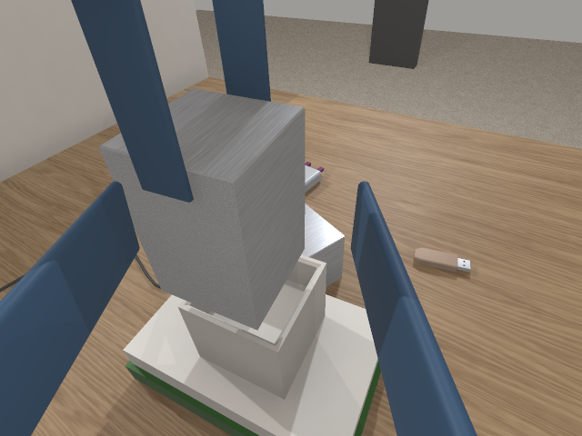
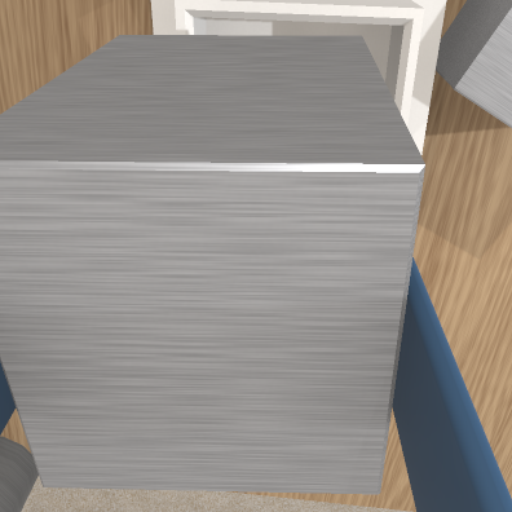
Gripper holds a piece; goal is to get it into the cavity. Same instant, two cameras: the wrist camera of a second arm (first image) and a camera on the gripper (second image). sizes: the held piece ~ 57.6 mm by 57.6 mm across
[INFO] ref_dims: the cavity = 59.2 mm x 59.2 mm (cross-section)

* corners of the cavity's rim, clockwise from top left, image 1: (241, 239), (317, 265), (274, 341), (188, 303)
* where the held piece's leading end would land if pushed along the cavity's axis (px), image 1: (243, 298)
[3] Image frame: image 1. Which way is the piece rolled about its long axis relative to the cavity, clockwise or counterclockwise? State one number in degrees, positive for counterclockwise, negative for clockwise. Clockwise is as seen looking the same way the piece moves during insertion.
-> +2
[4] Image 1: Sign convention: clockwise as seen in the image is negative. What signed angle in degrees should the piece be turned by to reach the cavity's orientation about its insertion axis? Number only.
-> -2
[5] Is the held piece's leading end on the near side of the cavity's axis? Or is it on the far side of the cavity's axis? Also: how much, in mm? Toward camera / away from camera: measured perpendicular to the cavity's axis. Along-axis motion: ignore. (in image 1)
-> near side, 9.0 mm
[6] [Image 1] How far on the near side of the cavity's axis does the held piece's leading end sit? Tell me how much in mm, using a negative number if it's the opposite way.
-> +9.0
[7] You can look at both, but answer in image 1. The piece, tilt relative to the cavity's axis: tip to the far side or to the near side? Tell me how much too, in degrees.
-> far side, 1°
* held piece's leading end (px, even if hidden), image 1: (236, 269)
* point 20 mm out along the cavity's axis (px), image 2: (292, 149)
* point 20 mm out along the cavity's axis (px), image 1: (251, 262)
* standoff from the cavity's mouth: 27.3 mm
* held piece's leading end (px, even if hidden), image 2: (245, 153)
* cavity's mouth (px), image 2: (293, 129)
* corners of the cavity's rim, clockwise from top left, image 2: (192, 17), (405, 26), (379, 223), (200, 215)
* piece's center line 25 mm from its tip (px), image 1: (230, 237)
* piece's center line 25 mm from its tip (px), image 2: (236, 189)
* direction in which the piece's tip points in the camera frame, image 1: [0.03, 0.75, 0.66]
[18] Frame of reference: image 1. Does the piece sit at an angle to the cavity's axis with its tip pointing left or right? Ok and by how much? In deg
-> left, 1°
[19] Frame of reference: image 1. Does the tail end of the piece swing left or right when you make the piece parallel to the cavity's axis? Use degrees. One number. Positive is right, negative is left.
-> -1
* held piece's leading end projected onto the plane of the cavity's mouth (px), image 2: (252, 125)
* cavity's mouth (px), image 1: (255, 283)
